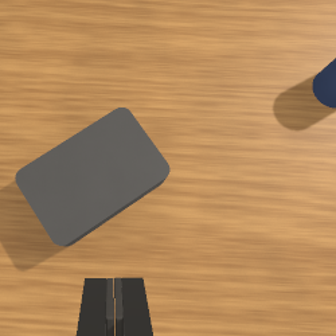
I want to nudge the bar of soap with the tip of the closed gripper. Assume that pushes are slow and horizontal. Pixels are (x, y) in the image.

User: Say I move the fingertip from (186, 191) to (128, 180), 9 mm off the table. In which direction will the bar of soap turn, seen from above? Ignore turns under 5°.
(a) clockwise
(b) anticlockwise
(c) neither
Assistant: b
